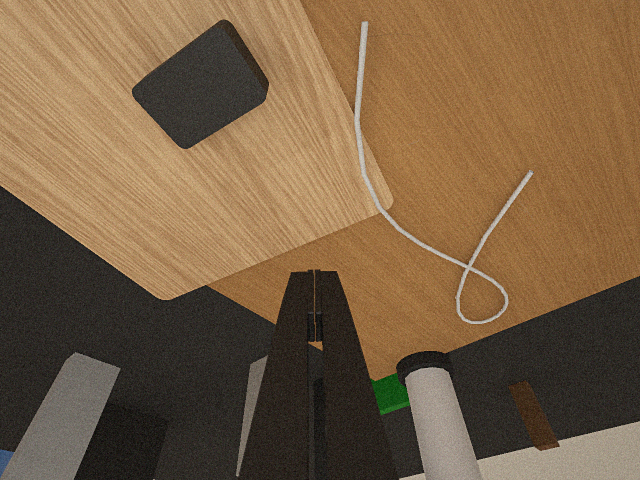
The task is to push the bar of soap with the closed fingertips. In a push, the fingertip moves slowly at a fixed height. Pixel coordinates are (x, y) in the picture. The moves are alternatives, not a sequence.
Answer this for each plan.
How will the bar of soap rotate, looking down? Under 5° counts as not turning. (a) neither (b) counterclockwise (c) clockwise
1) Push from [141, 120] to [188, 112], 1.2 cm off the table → b
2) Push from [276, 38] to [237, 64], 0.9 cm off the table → a
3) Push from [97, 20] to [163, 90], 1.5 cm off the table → b
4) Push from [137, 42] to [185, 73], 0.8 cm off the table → a
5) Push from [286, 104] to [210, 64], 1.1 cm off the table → b
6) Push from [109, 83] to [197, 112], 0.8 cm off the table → b
